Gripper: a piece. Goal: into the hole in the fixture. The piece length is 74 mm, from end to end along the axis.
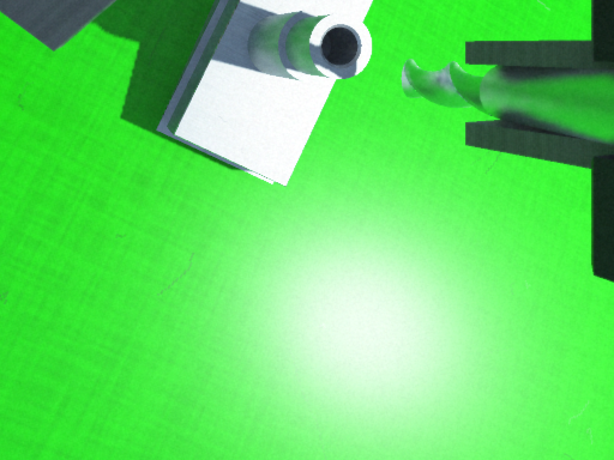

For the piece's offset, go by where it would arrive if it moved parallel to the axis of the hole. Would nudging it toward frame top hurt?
No
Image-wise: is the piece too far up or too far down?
Too far down
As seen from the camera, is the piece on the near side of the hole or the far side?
far
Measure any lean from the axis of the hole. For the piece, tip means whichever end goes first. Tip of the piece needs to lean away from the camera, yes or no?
No
